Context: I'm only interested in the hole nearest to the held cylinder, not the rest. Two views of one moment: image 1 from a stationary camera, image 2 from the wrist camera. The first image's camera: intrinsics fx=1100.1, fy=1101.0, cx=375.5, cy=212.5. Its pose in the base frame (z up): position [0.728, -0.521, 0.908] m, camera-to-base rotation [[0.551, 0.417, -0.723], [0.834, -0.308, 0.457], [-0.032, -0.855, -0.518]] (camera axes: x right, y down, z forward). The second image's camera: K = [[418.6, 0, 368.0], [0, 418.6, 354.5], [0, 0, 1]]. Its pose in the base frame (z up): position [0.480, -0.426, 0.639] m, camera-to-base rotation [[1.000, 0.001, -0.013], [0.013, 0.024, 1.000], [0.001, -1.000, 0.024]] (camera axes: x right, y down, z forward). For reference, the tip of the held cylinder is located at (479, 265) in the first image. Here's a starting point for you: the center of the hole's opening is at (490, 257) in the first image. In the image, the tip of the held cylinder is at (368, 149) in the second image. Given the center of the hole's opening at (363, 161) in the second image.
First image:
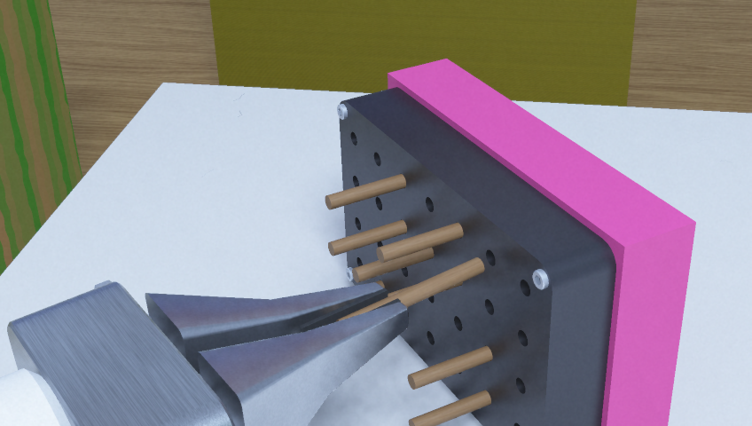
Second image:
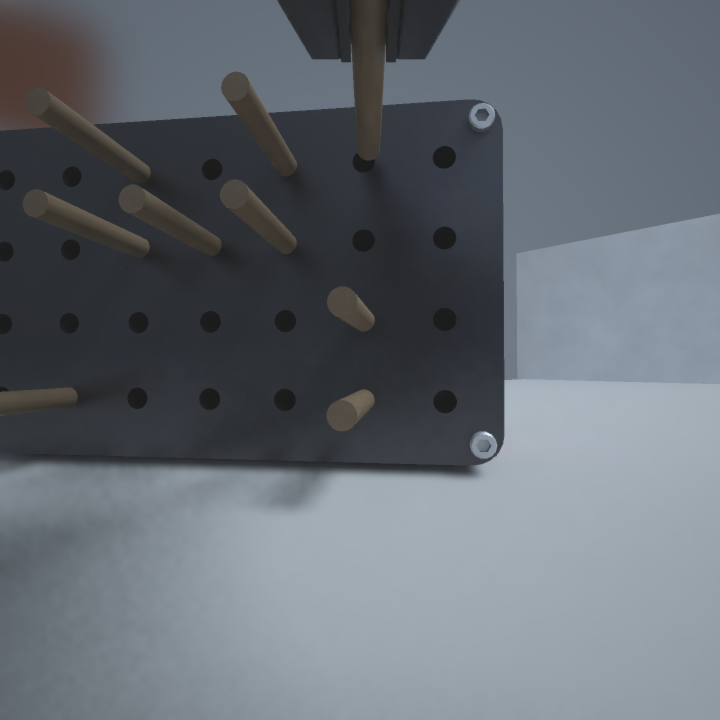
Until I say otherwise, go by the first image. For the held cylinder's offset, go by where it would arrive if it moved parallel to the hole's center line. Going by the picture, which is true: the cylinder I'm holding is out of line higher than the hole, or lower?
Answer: lower
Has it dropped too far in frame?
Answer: Yes
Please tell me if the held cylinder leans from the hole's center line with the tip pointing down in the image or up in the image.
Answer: up
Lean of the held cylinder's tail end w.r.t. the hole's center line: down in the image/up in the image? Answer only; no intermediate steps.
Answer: down
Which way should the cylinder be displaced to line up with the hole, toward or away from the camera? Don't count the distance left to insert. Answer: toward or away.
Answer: away
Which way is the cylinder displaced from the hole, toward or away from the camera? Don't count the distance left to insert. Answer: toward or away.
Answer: toward
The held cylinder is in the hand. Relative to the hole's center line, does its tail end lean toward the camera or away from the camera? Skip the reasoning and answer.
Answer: toward
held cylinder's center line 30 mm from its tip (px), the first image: (409, 296)
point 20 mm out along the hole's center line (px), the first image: (441, 274)
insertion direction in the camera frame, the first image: [0.88, -0.27, 0.39]
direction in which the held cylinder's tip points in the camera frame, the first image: [0.83, -0.33, 0.45]
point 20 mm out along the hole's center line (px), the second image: (352, 117)
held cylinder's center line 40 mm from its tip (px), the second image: (368, 23)
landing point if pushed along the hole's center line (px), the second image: (370, 160)
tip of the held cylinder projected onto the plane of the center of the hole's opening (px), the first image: (493, 260)
